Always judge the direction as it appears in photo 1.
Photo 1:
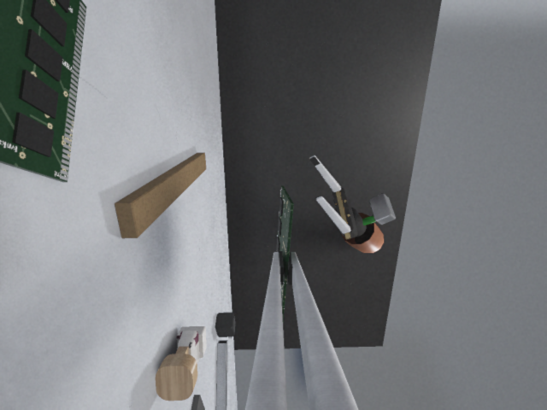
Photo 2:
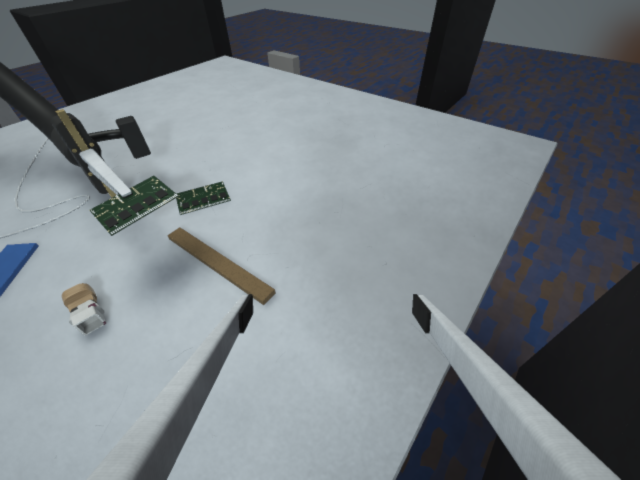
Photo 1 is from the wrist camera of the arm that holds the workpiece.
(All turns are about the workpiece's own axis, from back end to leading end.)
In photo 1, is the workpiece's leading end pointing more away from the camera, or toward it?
Away

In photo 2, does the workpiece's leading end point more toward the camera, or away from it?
Toward

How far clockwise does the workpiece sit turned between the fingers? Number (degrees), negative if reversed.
+4.0

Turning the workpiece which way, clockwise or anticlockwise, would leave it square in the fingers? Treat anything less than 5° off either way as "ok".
ok
